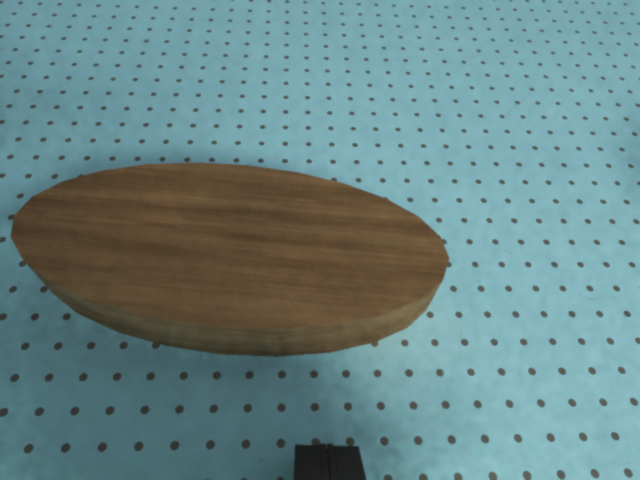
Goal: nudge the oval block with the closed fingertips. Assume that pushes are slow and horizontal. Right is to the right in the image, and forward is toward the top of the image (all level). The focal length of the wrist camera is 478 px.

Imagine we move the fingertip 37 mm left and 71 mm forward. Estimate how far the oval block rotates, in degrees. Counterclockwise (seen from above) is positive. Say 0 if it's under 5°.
0
